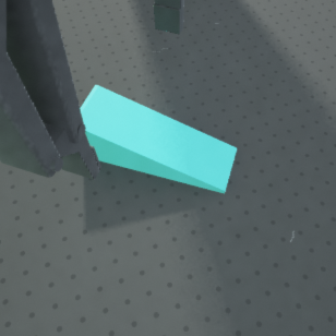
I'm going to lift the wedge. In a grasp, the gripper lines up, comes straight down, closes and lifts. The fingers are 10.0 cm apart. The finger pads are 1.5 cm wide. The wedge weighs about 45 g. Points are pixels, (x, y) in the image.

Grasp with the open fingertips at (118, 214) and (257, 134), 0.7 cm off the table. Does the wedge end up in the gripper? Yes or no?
No
